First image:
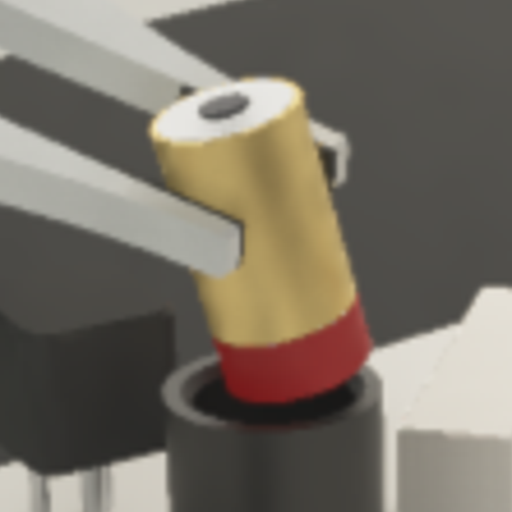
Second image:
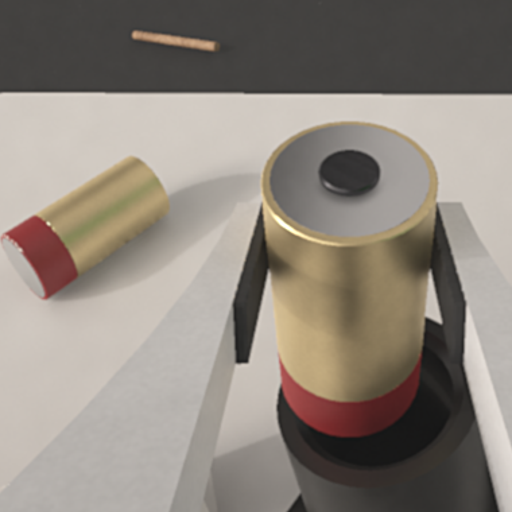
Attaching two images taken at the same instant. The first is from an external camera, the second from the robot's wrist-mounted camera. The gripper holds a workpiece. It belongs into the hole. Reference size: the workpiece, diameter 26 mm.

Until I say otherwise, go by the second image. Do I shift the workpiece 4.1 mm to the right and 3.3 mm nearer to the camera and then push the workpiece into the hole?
No. Tilt the workpiece's upper end 8° to the left and 11° further from the camera, pivoting on its tip. Then make that move, and slide it straight in.

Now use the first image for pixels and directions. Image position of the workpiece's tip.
(299, 366)

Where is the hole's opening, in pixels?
(273, 388)

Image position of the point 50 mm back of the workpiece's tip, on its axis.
(225, 109)

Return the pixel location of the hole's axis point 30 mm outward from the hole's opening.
(268, 227)

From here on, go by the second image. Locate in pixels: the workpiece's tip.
(349, 369)

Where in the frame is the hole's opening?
(376, 388)

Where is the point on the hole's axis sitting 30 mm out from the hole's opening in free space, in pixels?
(348, 266)

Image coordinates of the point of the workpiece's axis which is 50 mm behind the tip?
(349, 175)

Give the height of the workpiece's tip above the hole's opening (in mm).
2.9 mm

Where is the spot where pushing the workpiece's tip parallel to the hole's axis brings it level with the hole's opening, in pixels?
(352, 379)

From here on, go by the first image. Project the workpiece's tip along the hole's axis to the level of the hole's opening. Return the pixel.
(300, 382)
